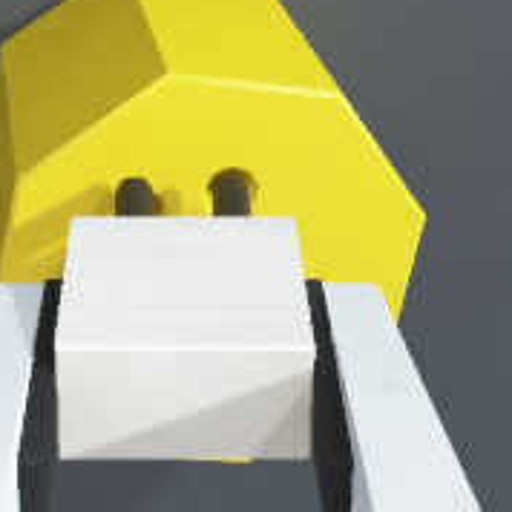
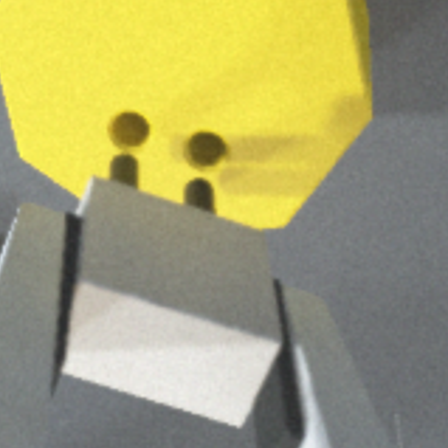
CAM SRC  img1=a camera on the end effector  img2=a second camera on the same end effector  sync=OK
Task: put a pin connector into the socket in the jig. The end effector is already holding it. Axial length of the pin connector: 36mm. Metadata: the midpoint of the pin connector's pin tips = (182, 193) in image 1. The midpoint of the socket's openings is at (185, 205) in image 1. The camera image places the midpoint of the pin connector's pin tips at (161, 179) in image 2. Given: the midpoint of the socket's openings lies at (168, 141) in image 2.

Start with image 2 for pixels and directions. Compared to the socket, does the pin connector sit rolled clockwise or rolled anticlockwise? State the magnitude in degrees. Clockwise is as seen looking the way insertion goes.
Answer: 10 degrees clockwise

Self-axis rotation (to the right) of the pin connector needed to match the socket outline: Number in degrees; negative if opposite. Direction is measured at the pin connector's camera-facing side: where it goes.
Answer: -10

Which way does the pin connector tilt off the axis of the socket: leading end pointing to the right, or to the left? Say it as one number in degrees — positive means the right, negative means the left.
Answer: -11

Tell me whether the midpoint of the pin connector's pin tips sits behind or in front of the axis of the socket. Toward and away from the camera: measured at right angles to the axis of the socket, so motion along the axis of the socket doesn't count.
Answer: behind

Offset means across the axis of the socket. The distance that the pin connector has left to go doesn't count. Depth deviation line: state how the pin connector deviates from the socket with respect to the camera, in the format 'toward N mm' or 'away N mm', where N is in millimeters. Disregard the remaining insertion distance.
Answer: away 4.2 mm
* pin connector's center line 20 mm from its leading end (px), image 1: (183, 296)
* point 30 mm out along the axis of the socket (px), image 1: (239, 358)
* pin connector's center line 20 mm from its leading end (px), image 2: (162, 265)
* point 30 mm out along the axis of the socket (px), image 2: (127, 258)
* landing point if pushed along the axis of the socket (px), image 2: (166, 166)
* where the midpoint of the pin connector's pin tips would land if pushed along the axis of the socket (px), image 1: (176, 177)

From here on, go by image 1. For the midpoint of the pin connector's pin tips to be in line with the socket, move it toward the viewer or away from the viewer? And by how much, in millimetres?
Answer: 4.2 mm away

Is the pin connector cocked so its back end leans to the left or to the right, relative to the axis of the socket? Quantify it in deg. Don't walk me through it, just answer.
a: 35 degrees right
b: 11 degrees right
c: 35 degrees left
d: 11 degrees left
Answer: d

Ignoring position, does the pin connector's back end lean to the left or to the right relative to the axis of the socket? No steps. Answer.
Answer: left
